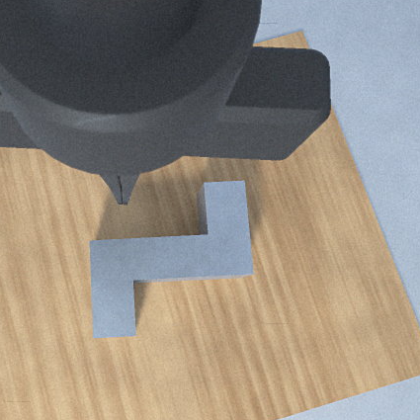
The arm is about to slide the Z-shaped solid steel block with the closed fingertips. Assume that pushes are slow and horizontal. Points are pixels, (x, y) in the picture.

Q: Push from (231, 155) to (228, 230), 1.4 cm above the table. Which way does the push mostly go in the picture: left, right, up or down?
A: down

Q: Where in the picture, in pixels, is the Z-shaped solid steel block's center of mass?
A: (168, 260)

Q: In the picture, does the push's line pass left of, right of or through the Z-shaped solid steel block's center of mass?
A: Right of it

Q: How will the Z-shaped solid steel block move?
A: It slides, and turns clockwise by about 15° (seen from above).
